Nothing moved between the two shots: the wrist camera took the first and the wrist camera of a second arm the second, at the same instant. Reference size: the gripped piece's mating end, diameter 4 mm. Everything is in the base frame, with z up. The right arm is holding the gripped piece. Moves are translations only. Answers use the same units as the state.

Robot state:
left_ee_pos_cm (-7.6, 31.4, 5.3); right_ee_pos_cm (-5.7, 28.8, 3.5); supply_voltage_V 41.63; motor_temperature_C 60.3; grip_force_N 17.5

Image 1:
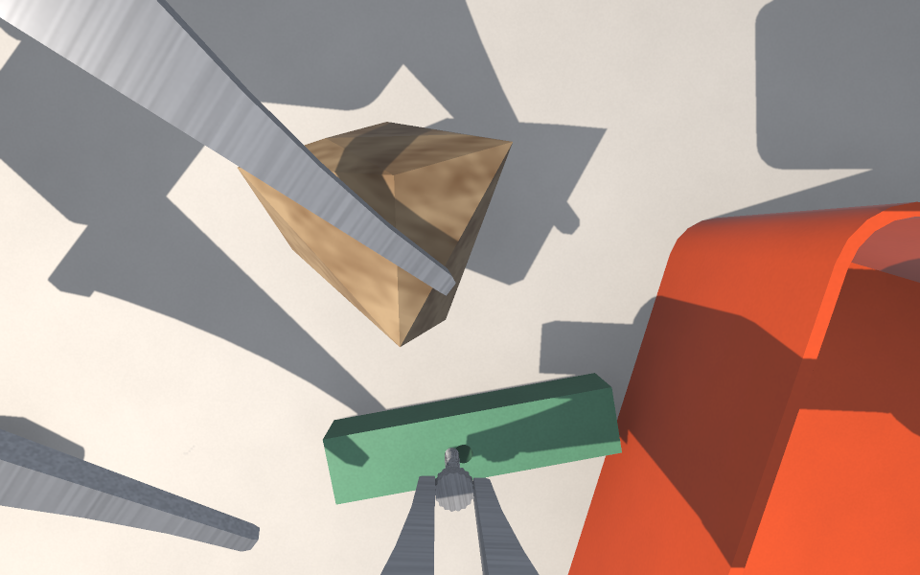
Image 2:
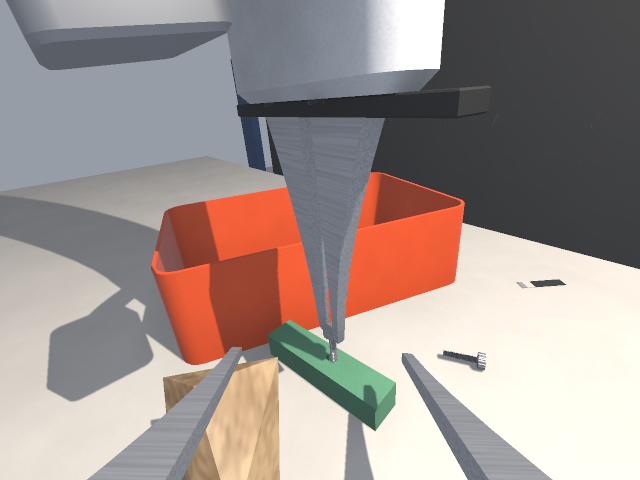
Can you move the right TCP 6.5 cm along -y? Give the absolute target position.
(-5.7, 22.3, 3.5)
